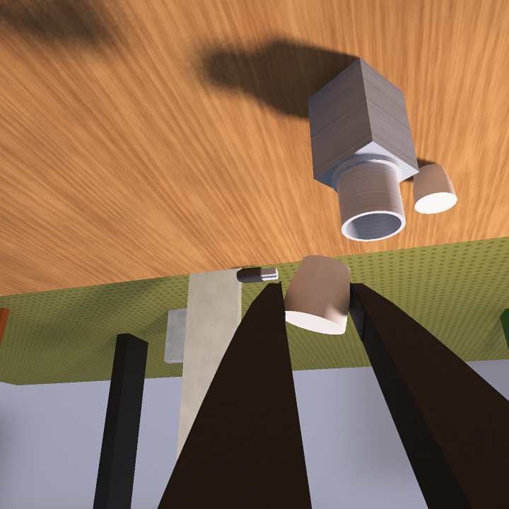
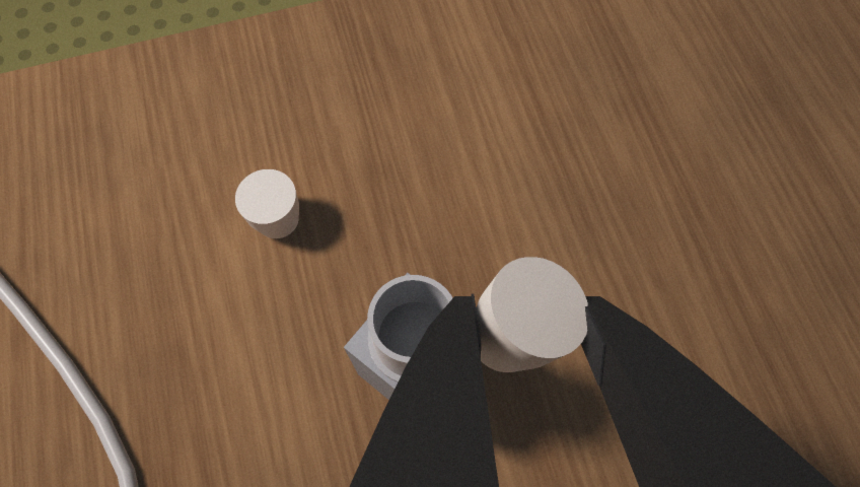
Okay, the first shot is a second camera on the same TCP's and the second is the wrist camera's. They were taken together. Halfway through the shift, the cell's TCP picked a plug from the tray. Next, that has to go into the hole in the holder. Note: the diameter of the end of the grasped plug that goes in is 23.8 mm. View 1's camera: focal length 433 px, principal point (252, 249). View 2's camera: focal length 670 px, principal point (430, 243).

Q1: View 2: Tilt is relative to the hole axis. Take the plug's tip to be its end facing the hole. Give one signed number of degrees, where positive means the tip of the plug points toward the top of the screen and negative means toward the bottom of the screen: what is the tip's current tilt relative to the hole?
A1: -5
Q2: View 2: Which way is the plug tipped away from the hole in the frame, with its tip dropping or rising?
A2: dropping
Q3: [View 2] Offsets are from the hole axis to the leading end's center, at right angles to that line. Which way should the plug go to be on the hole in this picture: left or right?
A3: left
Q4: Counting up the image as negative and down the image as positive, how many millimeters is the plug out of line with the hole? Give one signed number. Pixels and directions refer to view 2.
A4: +12 mm
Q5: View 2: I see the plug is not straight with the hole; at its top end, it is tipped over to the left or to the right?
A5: It is tipped to the right.
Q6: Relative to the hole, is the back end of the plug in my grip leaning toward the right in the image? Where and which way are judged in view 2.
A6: Yes
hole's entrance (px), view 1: (373, 227)
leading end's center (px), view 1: (325, 265)
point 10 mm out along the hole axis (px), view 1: (375, 247)
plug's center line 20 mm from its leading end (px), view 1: (313, 313)
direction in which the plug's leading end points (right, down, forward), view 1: [0.29, -0.89, 0.35]
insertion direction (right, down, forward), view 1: [0.00, -0.90, 0.44]
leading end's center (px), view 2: (502, 337)
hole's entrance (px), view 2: (412, 317)
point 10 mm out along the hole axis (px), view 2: (411, 308)
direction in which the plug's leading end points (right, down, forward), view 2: [-0.29, 0.43, 0.86]
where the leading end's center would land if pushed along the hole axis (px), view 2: (494, 356)
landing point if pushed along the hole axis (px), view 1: (321, 213)
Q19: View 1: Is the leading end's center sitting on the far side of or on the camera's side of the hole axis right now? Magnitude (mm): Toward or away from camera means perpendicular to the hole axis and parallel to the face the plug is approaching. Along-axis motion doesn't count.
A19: camera's side, 18 mm
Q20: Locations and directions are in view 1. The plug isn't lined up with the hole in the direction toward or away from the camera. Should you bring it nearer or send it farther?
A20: Farther
